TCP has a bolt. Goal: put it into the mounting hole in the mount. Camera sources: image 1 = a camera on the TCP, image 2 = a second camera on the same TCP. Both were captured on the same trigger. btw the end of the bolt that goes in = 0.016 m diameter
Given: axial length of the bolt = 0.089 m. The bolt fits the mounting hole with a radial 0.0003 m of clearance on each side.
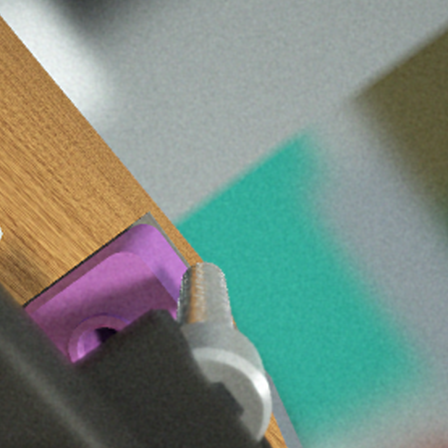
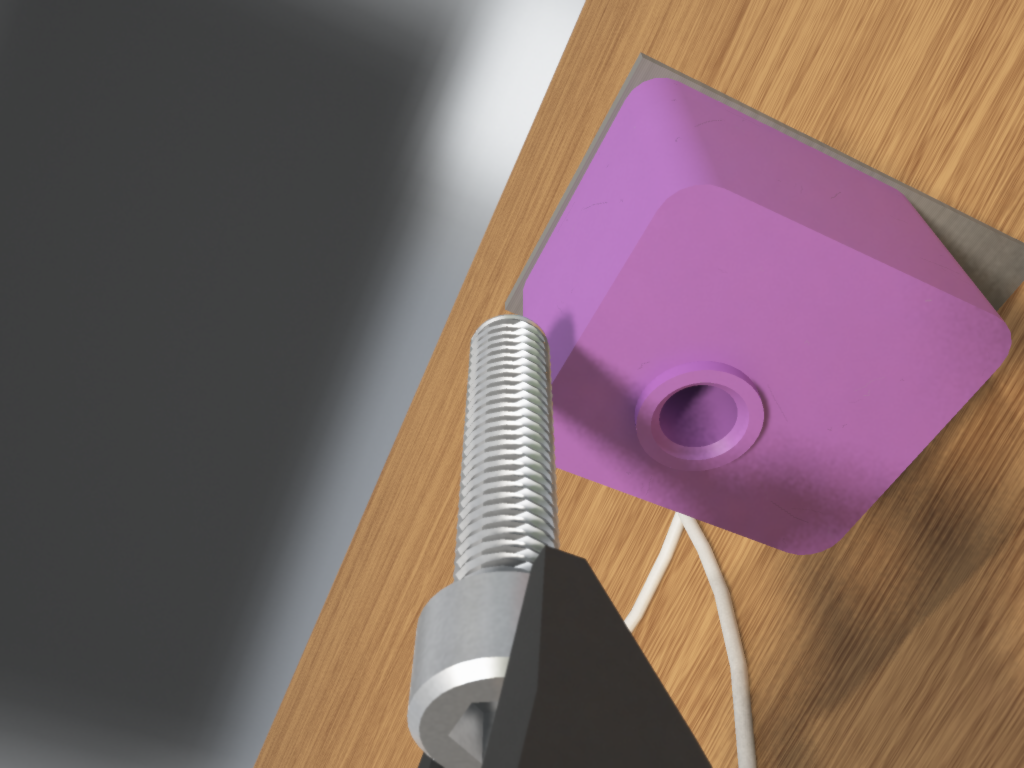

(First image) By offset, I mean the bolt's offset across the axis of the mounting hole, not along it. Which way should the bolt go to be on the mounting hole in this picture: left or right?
left

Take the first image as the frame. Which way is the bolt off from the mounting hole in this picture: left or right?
right

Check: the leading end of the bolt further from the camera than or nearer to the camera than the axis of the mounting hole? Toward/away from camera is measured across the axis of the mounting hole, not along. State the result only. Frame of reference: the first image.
nearer

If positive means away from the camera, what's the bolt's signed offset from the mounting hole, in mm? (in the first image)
-34.9 mm
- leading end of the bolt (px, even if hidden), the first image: x=203, y=283
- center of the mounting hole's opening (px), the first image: x=105, y=350
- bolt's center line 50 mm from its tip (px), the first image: x=204, y=335
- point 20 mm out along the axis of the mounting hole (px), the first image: x=93, y=374
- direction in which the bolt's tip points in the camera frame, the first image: [0.00, -0.29, 0.96]
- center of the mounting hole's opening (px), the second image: x=699, y=422
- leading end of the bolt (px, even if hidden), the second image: x=509, y=346
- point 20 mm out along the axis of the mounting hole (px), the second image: x=716, y=485
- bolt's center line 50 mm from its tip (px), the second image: x=507, y=518
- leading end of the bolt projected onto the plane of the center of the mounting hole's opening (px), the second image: x=509, y=345
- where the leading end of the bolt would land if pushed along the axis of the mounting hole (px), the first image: x=203, y=283

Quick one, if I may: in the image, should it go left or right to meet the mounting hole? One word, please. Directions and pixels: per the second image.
right
